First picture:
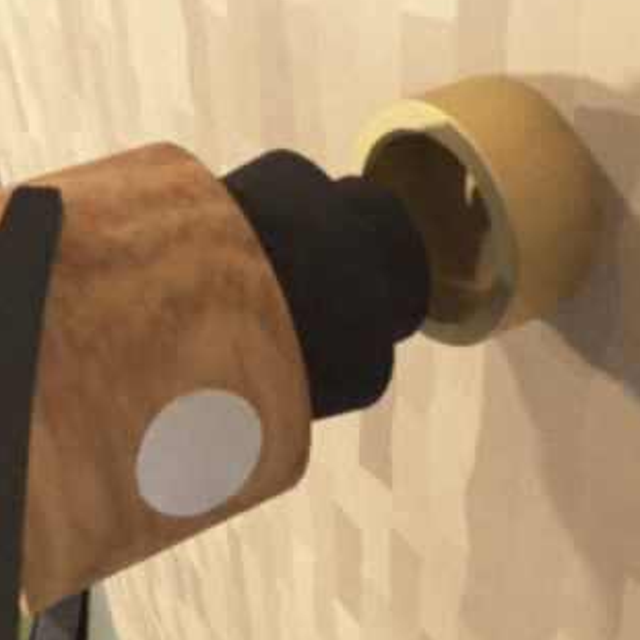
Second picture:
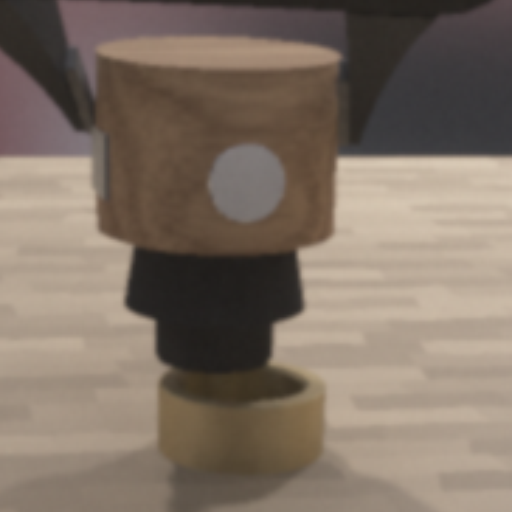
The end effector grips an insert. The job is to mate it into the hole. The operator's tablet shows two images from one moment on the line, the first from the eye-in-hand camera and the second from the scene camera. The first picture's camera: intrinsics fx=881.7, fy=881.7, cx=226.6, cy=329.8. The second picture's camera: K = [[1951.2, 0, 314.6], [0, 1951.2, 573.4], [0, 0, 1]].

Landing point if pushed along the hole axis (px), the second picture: (213, 375)
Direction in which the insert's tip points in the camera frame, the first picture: [0.87, -0.34, 0.36]
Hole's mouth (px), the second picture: (242, 381)
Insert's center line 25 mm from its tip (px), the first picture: (229, 314)
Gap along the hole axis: 3.9 mm

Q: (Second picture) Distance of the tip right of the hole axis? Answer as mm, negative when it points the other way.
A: -6.2

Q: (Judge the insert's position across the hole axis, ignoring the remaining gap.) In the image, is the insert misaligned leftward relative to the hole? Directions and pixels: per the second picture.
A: Yes
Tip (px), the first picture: (377, 257)
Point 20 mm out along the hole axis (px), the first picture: (303, 274)

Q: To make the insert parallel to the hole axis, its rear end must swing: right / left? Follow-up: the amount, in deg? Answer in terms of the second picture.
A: 0°
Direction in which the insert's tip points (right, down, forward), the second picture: [-0.04, 0.93, 0.38]
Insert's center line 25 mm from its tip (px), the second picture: (215, 242)
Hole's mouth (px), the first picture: (421, 228)
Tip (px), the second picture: (213, 357)
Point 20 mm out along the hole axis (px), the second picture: (244, 290)

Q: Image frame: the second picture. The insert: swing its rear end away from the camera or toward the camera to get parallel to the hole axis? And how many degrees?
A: 0°

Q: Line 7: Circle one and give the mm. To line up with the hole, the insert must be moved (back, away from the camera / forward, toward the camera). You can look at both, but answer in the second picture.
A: Forward, toward the camera, 3.9 mm

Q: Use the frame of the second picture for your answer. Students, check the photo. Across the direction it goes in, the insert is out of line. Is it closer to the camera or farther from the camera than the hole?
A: Farther
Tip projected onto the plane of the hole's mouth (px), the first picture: (398, 248)

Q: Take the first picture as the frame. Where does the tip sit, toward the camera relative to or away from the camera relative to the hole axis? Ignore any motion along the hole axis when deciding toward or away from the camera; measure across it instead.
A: Away

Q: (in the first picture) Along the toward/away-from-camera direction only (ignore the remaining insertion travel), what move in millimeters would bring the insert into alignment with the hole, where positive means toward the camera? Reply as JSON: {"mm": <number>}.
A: {"mm": 7.2}
